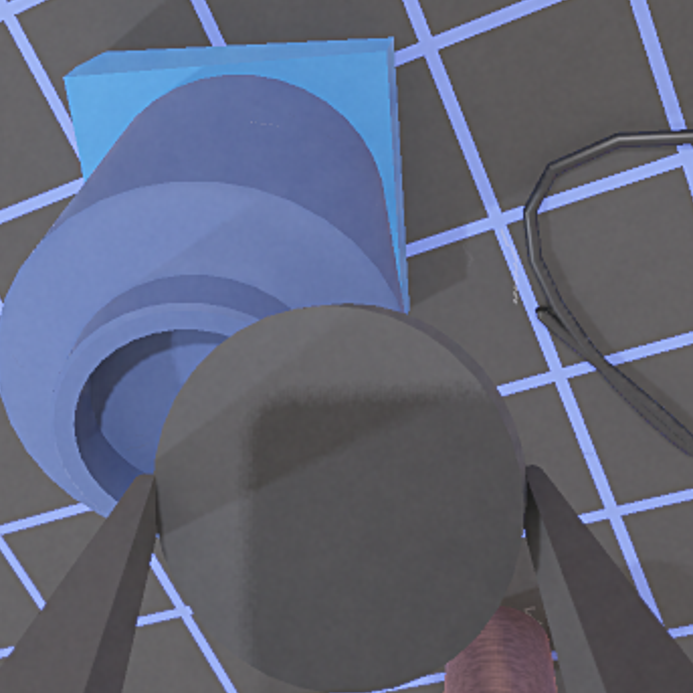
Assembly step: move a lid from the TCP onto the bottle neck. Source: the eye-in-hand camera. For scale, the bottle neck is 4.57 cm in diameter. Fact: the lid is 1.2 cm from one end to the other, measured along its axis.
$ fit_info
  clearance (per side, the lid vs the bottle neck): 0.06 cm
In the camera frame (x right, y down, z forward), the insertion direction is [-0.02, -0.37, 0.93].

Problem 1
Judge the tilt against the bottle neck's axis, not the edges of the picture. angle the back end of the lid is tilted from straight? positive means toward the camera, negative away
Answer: +23°
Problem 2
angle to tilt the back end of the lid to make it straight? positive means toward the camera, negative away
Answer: -23°
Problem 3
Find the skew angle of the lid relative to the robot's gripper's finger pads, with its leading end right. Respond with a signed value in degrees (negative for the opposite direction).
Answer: 14
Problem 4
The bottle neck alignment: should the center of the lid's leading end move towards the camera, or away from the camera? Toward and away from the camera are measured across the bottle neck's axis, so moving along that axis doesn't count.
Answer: Away
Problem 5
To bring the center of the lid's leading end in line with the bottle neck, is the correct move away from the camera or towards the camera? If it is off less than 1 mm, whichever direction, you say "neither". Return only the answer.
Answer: Away
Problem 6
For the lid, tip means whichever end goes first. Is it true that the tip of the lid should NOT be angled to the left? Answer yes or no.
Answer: no
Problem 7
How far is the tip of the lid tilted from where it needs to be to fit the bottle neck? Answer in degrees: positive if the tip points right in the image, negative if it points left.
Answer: +17°
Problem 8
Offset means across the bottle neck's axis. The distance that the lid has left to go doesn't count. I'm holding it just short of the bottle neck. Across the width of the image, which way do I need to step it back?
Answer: To the left.
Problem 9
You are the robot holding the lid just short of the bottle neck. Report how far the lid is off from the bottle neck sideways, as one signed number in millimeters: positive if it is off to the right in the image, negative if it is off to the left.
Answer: +24.3 mm
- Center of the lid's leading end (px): [349, 478]
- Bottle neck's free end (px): [192, 433]
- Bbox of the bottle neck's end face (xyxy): [54, 310, 329, 542]
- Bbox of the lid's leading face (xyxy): [188, 304, 525, 657]
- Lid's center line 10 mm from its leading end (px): [332, 494]
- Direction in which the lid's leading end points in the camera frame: [0.23, 0.05, 0.97]
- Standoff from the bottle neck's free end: 14.7 mm
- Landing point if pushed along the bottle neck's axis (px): [347, 420]
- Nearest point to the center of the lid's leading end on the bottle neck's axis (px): [178, 492]
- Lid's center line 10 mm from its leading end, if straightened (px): [351, 525]
